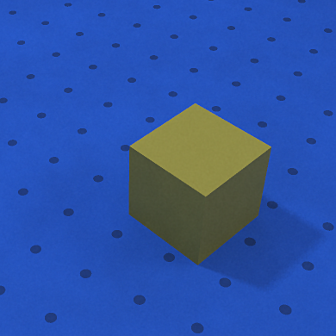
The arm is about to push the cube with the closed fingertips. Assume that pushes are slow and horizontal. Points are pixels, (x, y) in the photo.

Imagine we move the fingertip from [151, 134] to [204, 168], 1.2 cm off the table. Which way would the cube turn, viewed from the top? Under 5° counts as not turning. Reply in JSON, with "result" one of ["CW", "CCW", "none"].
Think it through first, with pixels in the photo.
In the photo, it goes mostly right.
The center of mass is at [196, 182]. Projected to the push's height, it's at [194, 200].
The push's line passes above the center of mass.
Pushing right, above the center of mass, turns it clockwise.
Answer: {"result": "CW"}
